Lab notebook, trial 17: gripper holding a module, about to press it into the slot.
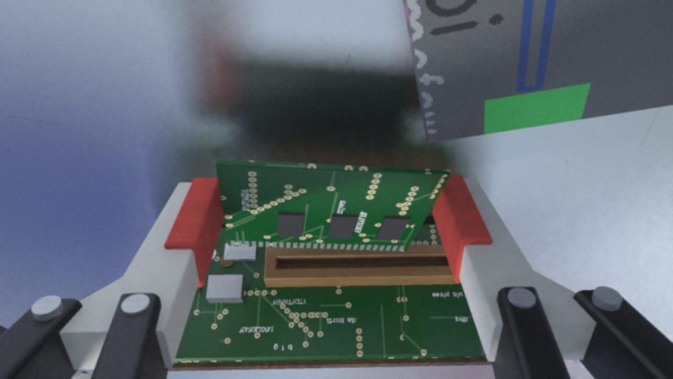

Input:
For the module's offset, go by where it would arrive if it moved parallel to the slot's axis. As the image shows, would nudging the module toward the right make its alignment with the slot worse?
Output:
No
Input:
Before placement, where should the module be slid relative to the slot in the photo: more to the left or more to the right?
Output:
It should be slid more to the right.
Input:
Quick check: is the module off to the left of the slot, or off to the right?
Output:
It's off to the left.
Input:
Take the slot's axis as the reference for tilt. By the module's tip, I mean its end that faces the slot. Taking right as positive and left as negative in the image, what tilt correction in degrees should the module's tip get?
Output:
6.3°
